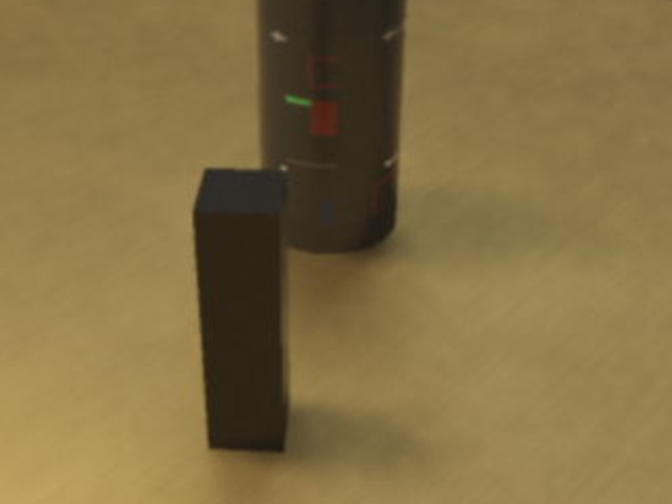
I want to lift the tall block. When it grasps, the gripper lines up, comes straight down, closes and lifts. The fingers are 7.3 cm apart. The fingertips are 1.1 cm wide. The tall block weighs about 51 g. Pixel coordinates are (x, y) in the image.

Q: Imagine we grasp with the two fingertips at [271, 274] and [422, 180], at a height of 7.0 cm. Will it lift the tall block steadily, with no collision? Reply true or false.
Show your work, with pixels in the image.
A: Way in: a finger hits the tall block at [264, 214].
Answer: false
